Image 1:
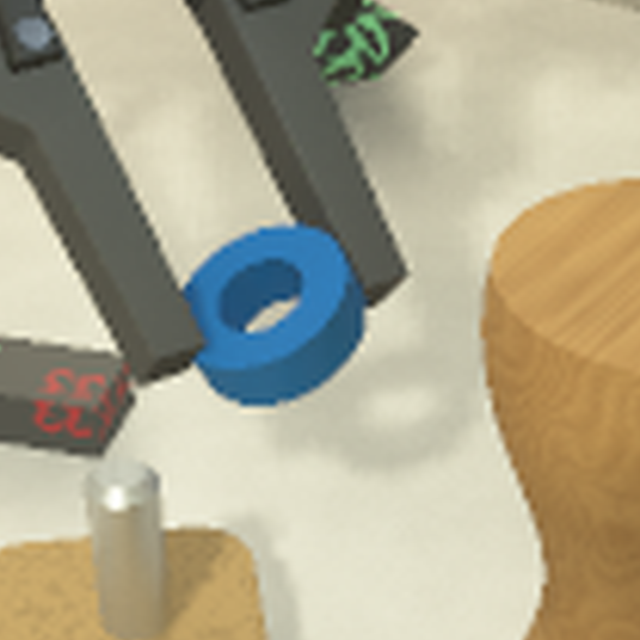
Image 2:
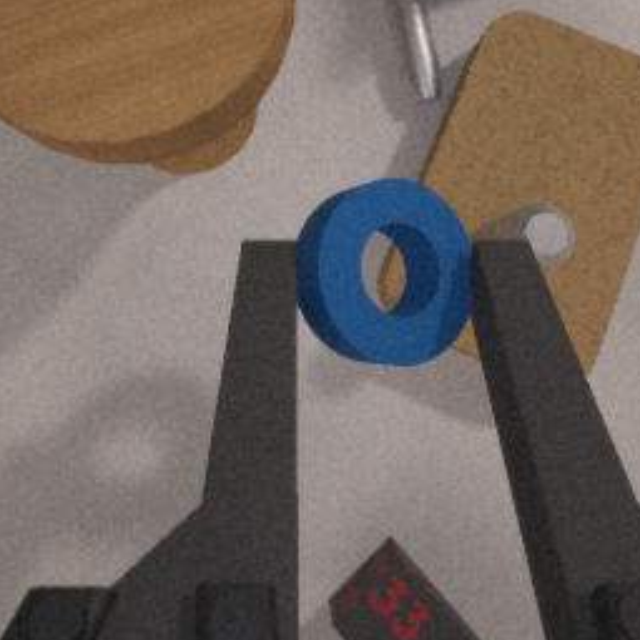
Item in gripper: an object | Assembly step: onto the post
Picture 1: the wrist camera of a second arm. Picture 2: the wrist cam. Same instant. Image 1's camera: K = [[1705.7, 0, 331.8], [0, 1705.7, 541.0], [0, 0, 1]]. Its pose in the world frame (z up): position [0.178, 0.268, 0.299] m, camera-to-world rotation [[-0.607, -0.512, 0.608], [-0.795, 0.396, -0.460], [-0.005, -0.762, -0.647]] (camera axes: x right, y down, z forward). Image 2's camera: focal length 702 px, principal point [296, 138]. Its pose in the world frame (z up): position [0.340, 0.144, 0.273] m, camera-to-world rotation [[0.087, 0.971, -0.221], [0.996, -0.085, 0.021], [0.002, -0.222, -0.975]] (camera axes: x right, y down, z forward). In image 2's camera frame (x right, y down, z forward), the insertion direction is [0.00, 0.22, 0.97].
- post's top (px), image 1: [120, 472]
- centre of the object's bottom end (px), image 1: [283, 334]
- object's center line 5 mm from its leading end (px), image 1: [269, 311]
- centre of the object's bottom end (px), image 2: [369, 272]
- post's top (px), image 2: [546, 233]
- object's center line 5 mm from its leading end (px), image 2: [387, 270]
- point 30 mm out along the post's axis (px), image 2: [639, 210]
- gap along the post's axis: 7.6 mm
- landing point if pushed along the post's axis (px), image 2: [363, 274]
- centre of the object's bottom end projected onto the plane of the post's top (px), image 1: [284, 380]

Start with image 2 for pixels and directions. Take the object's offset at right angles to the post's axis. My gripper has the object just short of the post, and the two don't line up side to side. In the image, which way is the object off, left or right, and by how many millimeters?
Left, 28.6 mm

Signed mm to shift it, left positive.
-28.6 mm

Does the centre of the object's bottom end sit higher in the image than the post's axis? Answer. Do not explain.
no

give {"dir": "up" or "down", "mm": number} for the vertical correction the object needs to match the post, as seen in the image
{"dir": "up", "mm": 6.2}

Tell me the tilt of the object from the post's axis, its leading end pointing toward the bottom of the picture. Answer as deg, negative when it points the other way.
1

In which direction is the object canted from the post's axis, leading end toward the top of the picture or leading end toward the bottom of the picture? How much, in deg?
1 degree down
